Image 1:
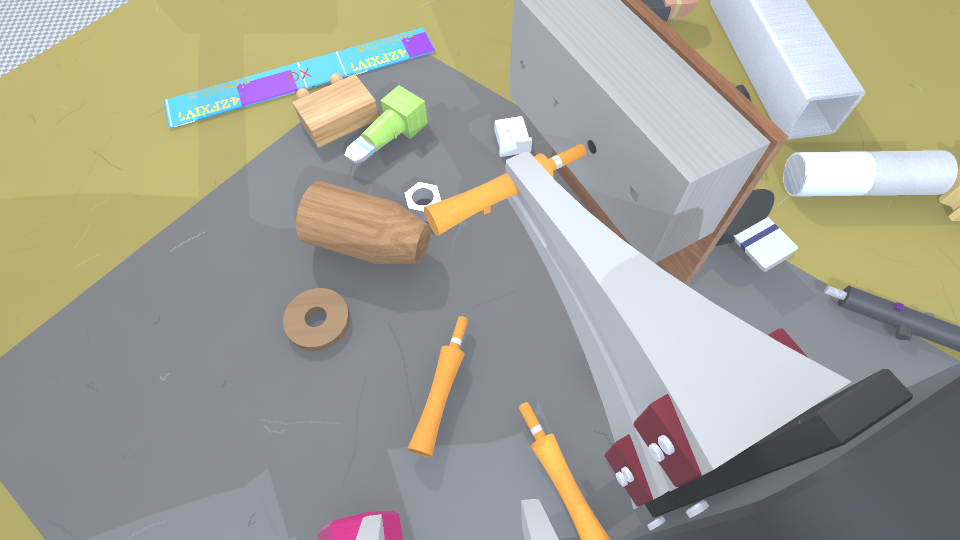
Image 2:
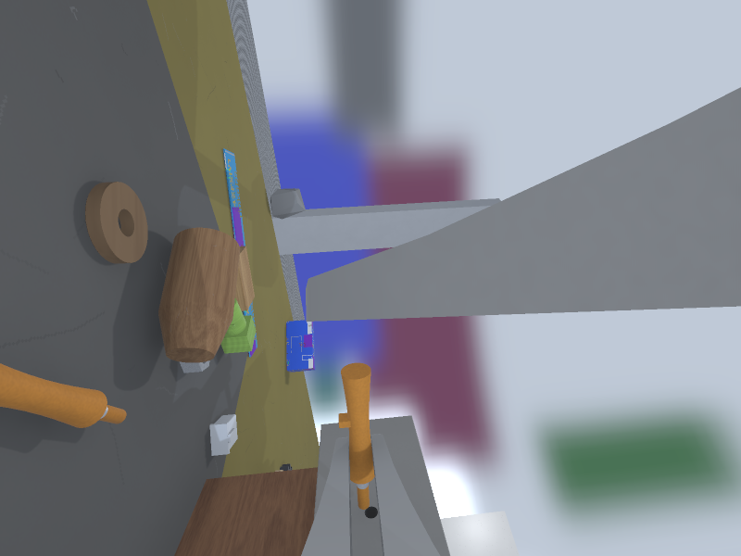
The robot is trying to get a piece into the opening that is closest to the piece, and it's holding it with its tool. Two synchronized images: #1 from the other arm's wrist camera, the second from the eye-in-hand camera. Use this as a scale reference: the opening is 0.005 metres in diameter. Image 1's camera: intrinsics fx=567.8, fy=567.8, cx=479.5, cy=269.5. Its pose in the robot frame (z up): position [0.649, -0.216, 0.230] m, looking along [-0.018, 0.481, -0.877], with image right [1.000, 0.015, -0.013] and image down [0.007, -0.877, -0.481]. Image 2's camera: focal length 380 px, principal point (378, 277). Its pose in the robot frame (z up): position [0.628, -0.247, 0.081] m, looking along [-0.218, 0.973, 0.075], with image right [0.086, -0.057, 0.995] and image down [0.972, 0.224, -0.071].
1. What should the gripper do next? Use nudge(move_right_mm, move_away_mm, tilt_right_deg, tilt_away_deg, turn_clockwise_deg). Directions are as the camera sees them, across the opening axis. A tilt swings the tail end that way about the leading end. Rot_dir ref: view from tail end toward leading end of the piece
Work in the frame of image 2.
nudge(2.6, -2.1, -1, 1, 0)
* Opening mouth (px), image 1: (591, 146)
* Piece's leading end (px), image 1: (582, 149)
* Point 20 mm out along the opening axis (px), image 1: (541, 170)
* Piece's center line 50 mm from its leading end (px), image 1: (453, 210)
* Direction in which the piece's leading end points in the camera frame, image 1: [0.87, -0.44, 0.24]
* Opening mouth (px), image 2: (371, 512)
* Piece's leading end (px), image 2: (363, 504)
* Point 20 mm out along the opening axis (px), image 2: (368, 469)
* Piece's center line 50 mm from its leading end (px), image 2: (357, 391)
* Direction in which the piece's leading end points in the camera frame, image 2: [0.03, 0.95, 0.31]
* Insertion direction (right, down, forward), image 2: [0.05, 0.95, 0.30]
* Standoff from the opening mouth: 1.7 mm
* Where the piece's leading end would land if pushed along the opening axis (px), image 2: (364, 508)
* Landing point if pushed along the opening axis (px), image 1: (587, 147)
